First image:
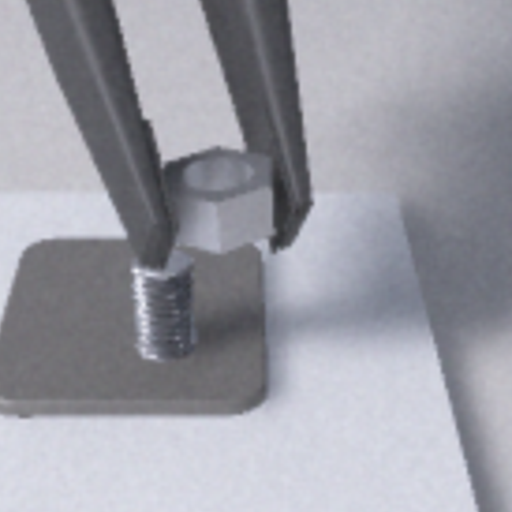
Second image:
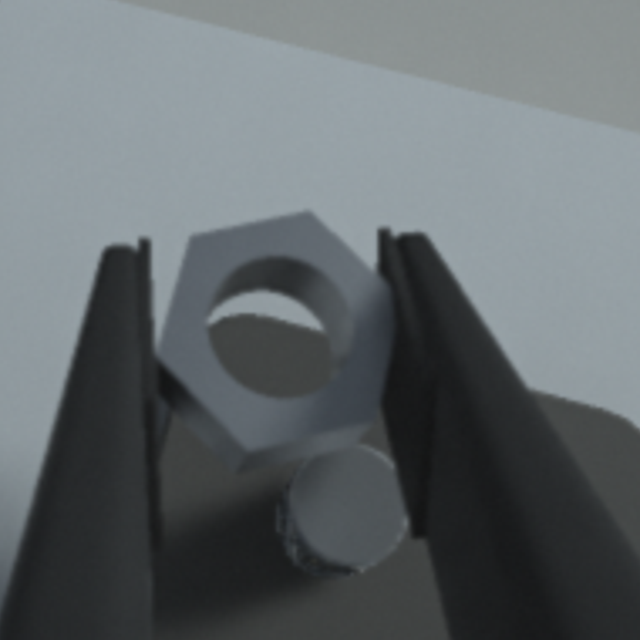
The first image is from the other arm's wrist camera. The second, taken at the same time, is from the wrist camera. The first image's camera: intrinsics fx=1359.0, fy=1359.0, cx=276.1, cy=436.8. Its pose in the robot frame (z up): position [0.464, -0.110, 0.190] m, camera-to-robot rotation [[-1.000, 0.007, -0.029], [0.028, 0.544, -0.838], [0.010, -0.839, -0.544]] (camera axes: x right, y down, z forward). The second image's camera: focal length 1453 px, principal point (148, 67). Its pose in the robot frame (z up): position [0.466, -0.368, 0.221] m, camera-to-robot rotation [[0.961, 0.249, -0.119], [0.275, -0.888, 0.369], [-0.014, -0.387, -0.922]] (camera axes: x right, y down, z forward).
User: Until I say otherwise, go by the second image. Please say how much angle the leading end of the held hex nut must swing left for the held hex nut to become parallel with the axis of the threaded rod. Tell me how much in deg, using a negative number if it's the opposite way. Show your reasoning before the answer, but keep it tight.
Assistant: Leading end at (264, 357)
10 mm back along its center line: (280, 326)
If it were straight, that would be at (271, 333)
The difference has a component of 9.1 px right
At about 11.67 px/mm, that's 9.1 / 11.67 = 0.8 mm
Its back end leans asin(0.8 / 10) = 5° that way, so its leading end points left
Answer: -5

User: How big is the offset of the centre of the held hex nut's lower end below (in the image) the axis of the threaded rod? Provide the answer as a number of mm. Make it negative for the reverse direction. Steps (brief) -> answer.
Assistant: Leading end at (264, 357), threaded rod at (349, 503)
Gap along the axis ≈ 11.6 mm
Pushed straight on, it lands at (257, 381)
Its miss has a component of 122.1 px up in the image
Scale that way ≈ 10.46 px/mm
Offset = 122.1 / 10.46 = 11.7 mm
Answer: -11.7

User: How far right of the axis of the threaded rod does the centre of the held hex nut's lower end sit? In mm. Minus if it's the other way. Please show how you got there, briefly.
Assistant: Leading end at (264, 357), threaded rod at (349, 503)
Gap along the axis ≈ 11.6 mm
Pushed straight on, it lands at (257, 381)
Its miss has a component of 87.6 px left
Scale that way ≈ 10.24 px/mm
Offset = 87.6 / 10.24 = 8.6 mm
Answer: -8.6
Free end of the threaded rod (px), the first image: (162, 260)
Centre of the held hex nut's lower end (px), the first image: (221, 224)
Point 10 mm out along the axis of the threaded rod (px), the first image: (160, 212)
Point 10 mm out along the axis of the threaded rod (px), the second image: (362, 490)
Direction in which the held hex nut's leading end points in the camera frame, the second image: [-0.06, 0.45, 0.89]
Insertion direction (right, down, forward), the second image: [0.01, 0.39, 0.92]
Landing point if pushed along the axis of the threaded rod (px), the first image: (221, 281)

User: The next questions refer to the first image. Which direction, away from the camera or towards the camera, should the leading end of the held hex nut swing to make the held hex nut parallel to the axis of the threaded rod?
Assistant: Towards

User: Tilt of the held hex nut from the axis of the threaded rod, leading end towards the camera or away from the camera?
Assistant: Away
